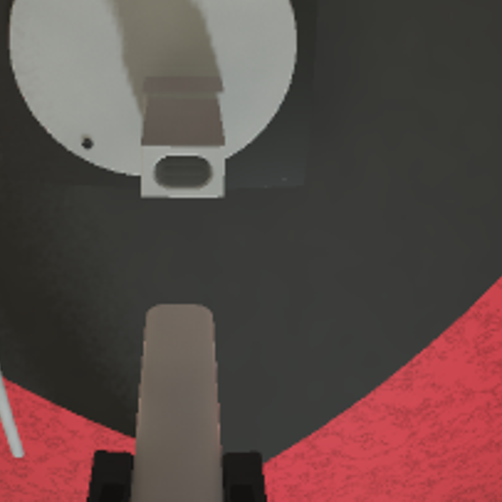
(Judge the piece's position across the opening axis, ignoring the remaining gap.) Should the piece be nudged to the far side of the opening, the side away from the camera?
No
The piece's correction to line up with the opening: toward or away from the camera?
Toward
